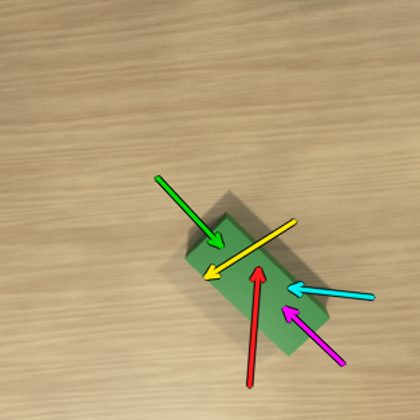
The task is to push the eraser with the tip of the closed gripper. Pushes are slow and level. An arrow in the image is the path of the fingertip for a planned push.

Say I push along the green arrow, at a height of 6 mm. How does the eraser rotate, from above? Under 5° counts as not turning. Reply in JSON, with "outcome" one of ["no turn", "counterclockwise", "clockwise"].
{"outcome": "no turn"}
